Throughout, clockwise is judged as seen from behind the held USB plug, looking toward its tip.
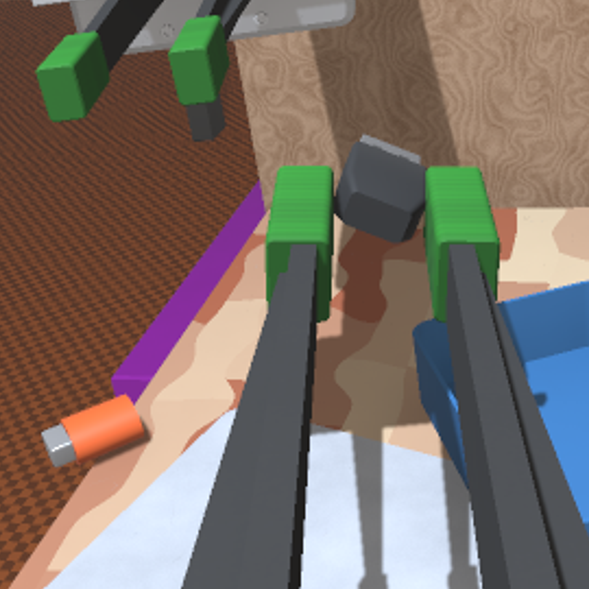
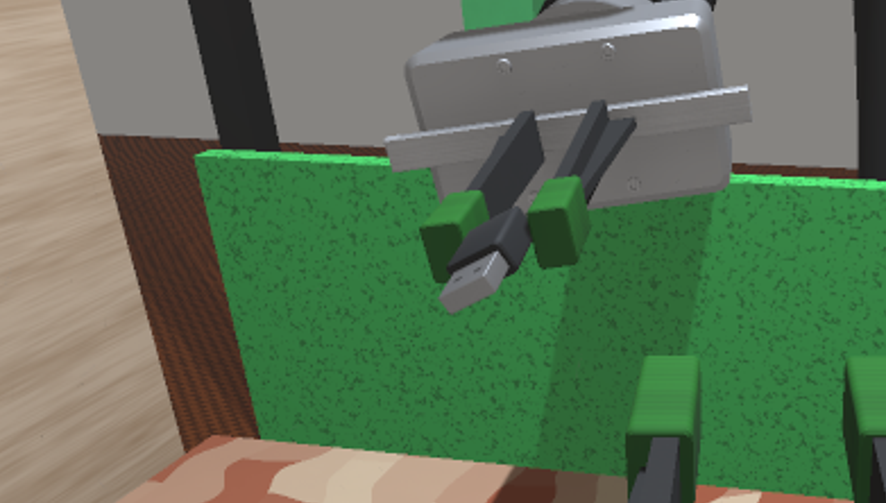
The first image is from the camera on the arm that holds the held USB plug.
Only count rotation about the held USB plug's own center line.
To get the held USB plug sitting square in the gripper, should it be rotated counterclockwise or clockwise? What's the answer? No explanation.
counterclockwise
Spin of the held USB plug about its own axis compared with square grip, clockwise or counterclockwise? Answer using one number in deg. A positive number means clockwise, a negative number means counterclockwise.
+20.8
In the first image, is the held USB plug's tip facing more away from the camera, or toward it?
away
